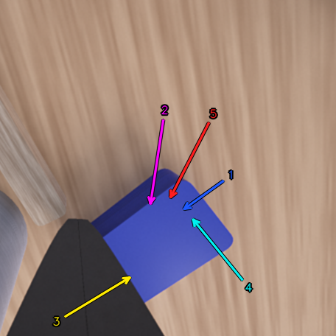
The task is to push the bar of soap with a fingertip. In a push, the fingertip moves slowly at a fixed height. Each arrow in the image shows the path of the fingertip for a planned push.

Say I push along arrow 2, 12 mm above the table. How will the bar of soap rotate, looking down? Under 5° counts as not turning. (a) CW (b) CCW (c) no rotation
a
